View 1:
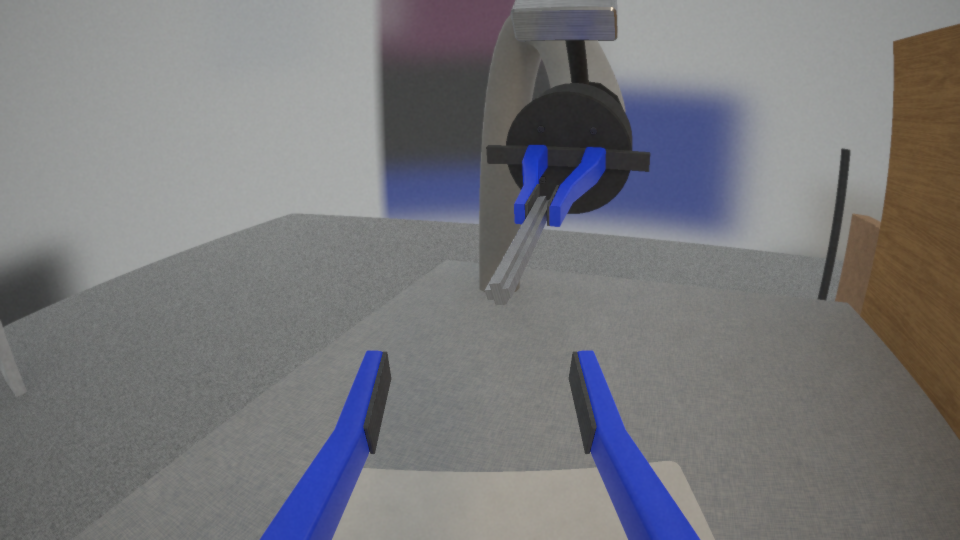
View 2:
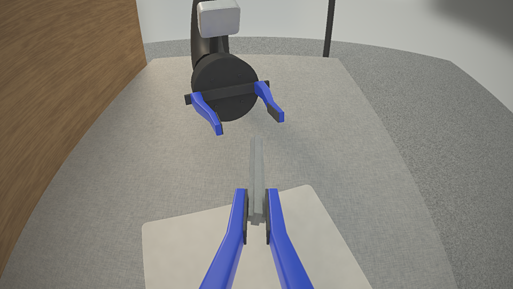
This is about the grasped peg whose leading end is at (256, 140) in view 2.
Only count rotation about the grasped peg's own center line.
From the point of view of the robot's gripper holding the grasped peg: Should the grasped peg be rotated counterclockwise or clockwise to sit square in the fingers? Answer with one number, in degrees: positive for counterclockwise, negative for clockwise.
+12
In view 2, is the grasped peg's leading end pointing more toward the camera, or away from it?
Away
